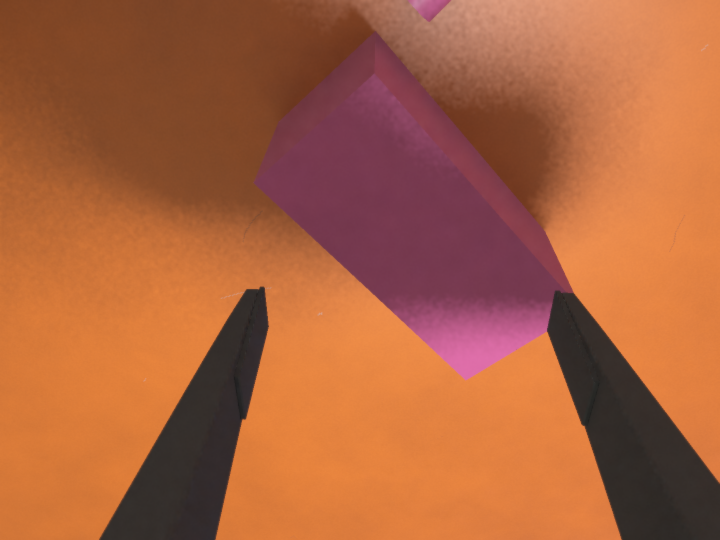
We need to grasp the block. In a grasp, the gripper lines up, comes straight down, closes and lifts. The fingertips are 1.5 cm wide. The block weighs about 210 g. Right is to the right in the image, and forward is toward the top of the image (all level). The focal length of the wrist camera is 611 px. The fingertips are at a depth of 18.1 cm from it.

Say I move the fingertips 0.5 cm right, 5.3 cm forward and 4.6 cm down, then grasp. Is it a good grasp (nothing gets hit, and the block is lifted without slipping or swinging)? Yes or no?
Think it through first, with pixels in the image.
Open fingertips: (292, 84) and (561, 85)
Their height above the table: 1.8 cm
Way in: clear.
The fingers overlap it by 3.4 cm from their tips.
They meet a corner or a slope.
That's too steep for friction to hold.
Answer: No

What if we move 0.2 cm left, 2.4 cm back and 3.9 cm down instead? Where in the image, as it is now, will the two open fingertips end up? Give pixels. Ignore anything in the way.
(282, 296) and (507, 299)

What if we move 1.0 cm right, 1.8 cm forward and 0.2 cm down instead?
(299, 251) and (596, 254)
